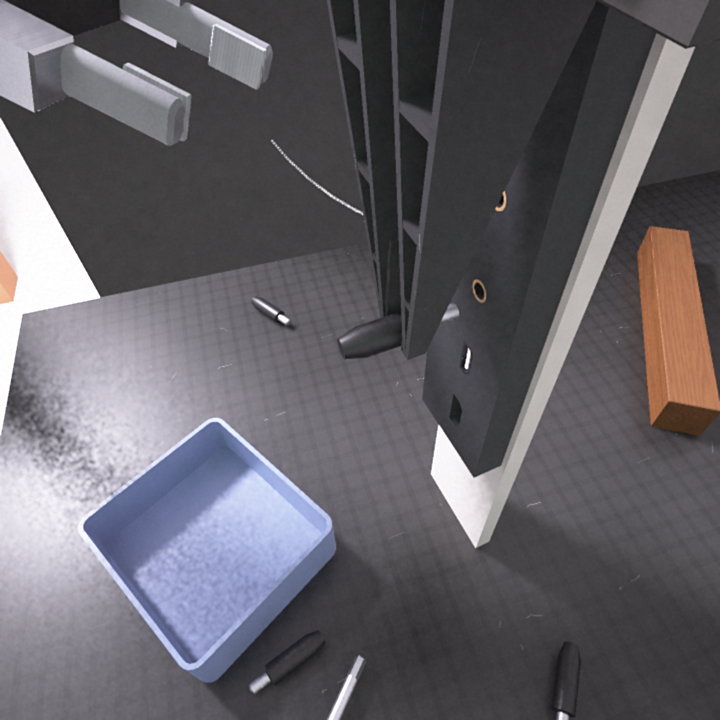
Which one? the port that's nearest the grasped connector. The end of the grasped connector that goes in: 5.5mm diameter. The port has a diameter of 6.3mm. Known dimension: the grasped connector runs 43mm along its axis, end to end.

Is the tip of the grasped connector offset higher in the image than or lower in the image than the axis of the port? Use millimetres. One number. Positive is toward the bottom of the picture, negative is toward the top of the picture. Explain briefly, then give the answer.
Leading end at (457, 309), port at (479, 291)
Gap along the axis ≈ 7.5 mm
Pushed straight in, it lands at (475, 303)
Its miss has a component of 10.3 px toward the bottom of the picture
Scale that way ≈ 2.9 px/mm
Offset = 10.3 / 2.9 = 3.6 mm
Answer: 3.6

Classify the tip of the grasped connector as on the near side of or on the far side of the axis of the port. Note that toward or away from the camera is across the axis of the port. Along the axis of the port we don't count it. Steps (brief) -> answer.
Leading end at (457, 309), port at (479, 291)
Gap along the axis ≈ 7.5 mm
Pushed straight in, it lands at (475, 303)
Its miss has a component of 7.3 px to the far side
Scale that way ≈ 1.41 px/mm
Offset = 7.3 / 1.41 = 5.2 mm
Answer: far side

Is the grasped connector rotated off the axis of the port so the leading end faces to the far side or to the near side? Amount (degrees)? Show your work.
If it were straight, the grasped connector would be seen about 64° from end-on
It's seen about 66° from end-on
Its back end leans 66 - 64 = 2° to the far side, so its leading end points to the near side
Answer: near side, 2 degrees

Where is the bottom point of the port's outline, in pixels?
(482, 299)

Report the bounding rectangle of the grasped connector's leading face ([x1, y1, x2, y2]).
[454, 304, 460, 315]

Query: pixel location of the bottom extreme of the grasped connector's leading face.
(459, 315)

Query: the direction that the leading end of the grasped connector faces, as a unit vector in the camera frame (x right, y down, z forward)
[0.92, -0.32, 0.21]

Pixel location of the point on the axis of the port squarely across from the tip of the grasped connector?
(460, 297)

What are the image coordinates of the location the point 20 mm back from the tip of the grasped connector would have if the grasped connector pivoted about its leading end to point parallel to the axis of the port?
(405, 328)
